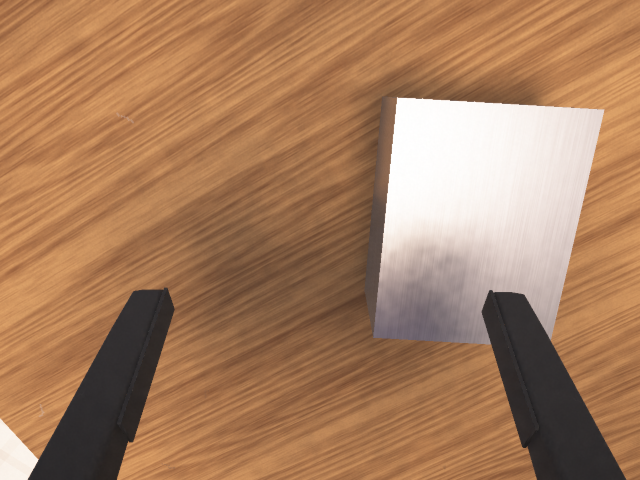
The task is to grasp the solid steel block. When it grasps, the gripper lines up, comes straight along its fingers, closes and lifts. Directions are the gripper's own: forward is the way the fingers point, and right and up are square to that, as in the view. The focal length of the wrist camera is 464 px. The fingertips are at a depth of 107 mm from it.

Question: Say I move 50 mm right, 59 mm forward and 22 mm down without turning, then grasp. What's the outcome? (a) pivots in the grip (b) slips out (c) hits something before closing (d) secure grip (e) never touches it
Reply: d

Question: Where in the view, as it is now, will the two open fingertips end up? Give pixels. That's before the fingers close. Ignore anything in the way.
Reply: (366, 212) and (570, 213)

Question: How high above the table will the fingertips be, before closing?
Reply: 16 mm
